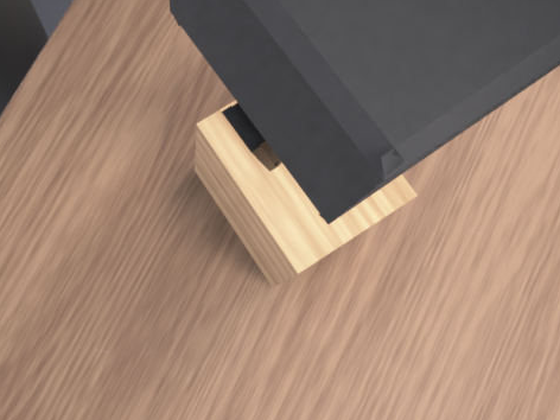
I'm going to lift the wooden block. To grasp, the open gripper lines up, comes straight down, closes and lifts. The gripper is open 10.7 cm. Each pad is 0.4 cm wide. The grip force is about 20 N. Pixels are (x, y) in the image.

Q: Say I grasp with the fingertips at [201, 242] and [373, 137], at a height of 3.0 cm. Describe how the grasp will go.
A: It's held firmly, and lifts cleanly.
